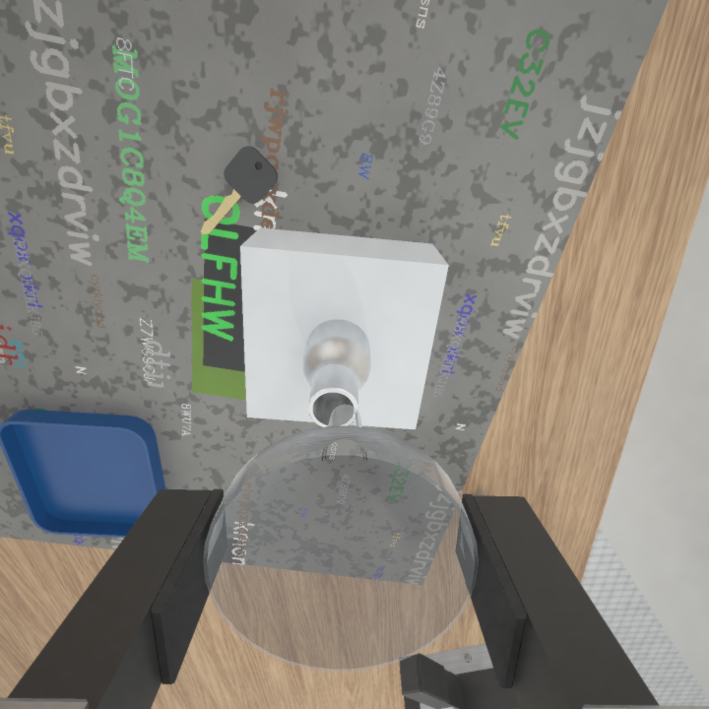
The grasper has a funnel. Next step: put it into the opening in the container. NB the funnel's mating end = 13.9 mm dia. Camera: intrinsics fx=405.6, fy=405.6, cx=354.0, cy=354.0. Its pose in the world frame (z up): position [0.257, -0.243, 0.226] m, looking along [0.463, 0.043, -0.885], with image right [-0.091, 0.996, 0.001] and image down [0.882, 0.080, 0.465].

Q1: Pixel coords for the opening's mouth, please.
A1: [333, 409]
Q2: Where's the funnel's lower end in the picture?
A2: [345, 418]
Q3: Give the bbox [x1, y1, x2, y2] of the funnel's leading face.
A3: [330, 404, 360, 432]
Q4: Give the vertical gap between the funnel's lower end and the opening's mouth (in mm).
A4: 16 mm
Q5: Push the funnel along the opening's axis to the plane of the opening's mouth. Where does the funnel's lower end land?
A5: [346, 394]
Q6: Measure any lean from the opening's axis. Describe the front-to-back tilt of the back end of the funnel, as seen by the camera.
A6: Leaning toward the camera
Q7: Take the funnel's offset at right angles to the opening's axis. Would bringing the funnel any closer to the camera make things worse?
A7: Yes
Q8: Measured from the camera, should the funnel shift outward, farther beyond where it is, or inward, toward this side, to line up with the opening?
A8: Outward
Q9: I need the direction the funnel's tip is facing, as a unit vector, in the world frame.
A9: [0.18, 0.01, -0.98]
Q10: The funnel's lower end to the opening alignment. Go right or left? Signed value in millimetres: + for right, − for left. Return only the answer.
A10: -5
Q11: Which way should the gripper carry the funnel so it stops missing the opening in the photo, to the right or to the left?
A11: It should carry it to the left.
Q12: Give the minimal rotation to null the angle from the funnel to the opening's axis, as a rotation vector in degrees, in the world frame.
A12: [0, 11, 0]
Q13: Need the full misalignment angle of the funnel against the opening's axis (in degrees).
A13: 11°
